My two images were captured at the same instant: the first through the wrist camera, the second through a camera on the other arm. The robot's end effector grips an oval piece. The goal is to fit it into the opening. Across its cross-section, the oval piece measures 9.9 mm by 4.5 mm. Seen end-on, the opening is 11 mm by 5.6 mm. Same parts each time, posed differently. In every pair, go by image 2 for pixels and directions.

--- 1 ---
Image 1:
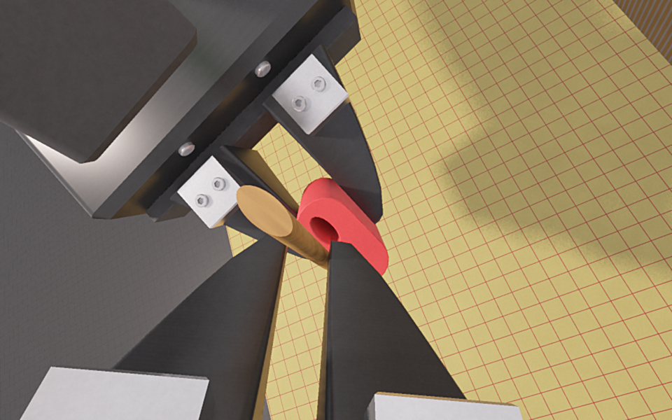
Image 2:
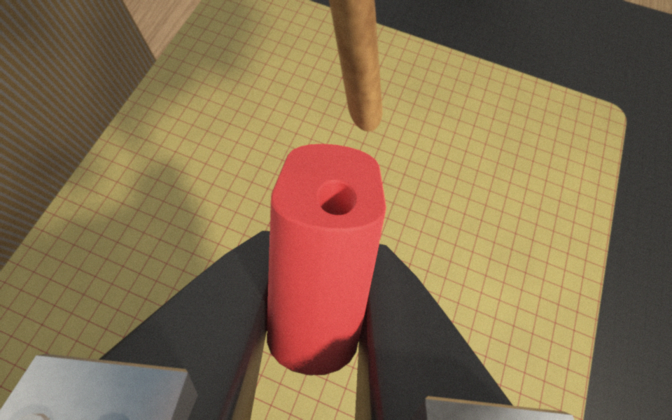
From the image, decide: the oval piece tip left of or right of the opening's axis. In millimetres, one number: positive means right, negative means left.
2.1

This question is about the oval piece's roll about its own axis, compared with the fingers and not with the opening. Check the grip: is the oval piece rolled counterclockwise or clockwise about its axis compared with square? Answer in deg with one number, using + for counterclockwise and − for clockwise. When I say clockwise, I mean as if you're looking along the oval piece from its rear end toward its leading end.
-35

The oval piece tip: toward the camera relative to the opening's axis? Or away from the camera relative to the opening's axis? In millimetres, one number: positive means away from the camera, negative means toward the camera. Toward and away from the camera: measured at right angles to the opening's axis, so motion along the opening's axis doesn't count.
0.8

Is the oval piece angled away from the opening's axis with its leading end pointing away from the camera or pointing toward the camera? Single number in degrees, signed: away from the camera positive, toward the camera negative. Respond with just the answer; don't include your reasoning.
30

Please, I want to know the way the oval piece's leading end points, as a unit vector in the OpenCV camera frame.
[0.17, 0.52, 0.84]

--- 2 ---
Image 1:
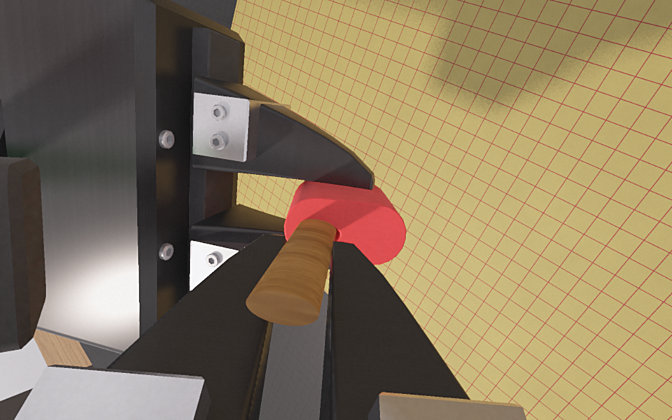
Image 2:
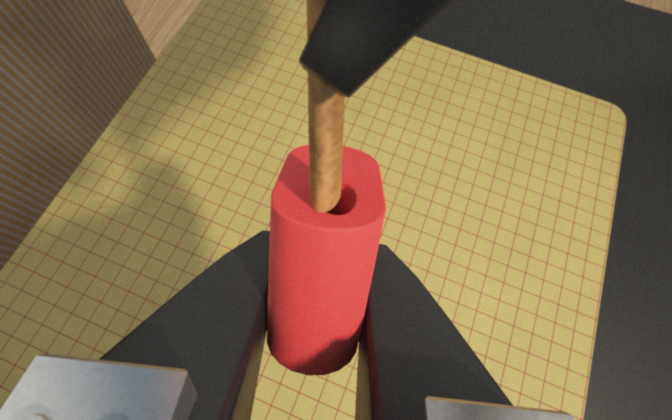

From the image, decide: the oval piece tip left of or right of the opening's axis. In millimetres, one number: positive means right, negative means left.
-1.7

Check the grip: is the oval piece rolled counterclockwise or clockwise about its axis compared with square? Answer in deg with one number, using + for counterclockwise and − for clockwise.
-4

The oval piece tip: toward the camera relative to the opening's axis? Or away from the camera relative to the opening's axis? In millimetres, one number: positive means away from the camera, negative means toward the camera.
-0.8

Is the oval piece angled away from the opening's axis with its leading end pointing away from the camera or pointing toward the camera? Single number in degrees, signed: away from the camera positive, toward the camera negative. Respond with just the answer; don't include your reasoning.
5

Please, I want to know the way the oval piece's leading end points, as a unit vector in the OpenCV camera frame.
[-0.02, 0.82, 0.57]

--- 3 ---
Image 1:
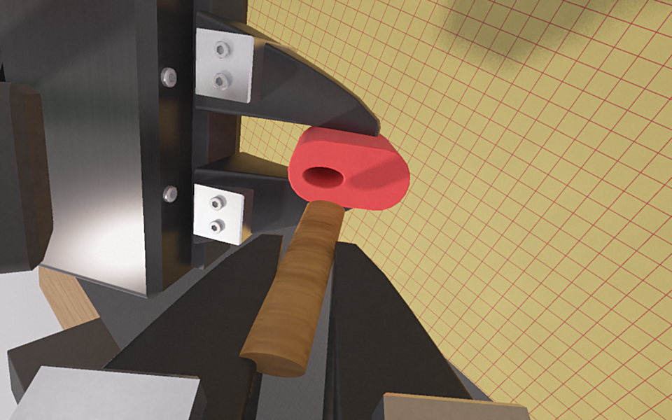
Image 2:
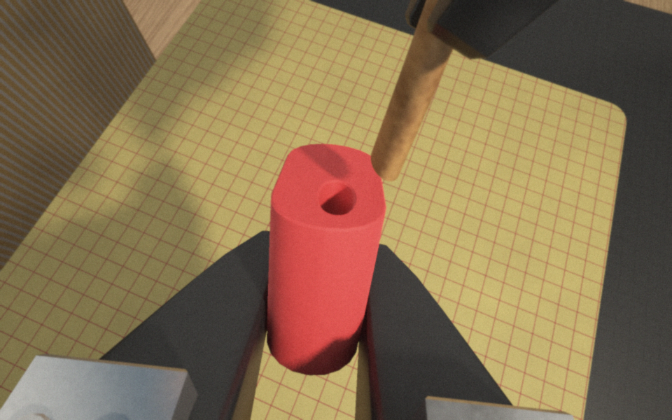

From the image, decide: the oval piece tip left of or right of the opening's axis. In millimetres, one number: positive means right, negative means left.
6.3

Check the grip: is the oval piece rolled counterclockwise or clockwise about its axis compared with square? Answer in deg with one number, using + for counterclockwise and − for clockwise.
1

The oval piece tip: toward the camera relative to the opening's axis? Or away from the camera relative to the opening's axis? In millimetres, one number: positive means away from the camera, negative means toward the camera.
2.1

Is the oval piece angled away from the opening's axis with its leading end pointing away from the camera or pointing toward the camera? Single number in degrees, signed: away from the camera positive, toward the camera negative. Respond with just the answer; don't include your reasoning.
7

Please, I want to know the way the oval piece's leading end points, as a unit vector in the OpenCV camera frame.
[-0.24, 0.76, 0.60]
